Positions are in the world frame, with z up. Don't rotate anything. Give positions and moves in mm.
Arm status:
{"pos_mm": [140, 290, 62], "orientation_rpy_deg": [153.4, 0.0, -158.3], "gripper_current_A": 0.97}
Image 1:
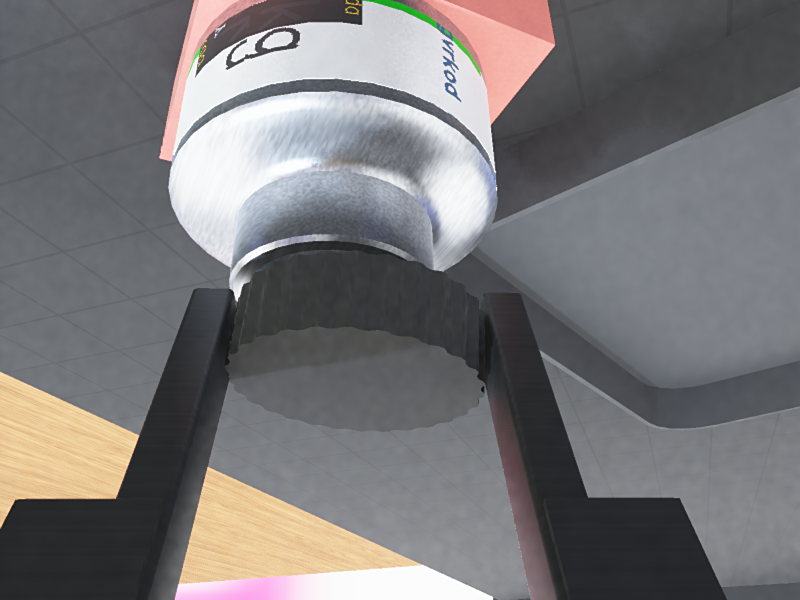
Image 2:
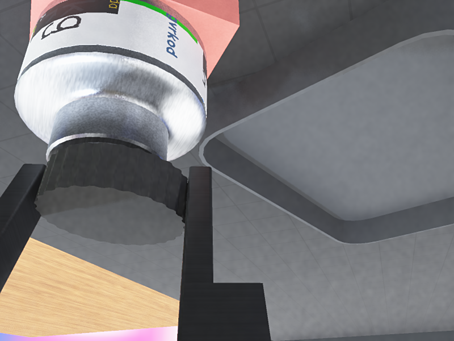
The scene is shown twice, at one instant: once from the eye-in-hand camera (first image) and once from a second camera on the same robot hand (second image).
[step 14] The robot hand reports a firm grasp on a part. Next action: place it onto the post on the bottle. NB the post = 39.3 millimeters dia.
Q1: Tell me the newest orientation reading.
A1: [153.4, 0.0, -158.3]

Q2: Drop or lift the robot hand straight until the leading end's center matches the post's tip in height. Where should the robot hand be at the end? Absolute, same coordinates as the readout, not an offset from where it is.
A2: [140, 290, 56]
